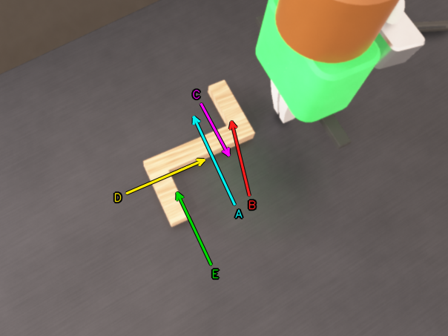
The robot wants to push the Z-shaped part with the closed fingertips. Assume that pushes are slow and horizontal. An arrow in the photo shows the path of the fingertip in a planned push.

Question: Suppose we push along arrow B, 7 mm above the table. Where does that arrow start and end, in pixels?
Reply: From [249, 195] to [231, 122]

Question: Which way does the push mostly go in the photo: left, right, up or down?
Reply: up

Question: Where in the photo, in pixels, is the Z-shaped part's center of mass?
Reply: [199, 149]

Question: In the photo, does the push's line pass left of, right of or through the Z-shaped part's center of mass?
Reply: Right of it

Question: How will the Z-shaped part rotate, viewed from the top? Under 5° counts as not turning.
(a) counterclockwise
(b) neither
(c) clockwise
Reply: a
